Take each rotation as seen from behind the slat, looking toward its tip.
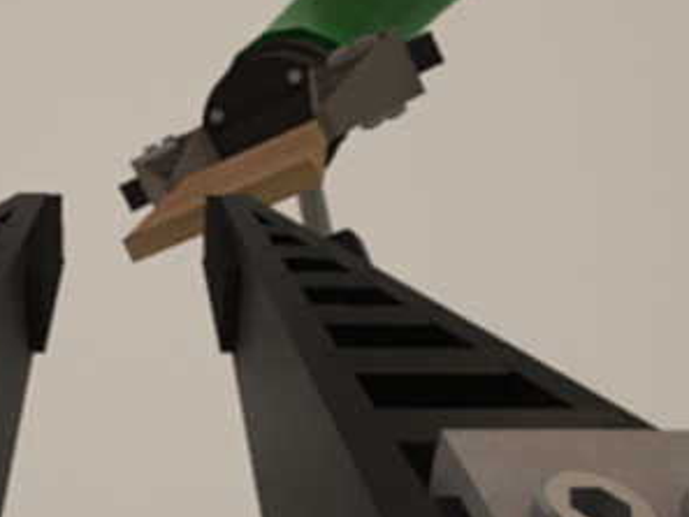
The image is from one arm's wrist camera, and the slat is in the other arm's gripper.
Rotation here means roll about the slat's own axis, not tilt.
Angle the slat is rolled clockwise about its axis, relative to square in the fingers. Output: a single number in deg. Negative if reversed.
-2
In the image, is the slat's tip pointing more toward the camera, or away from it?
toward
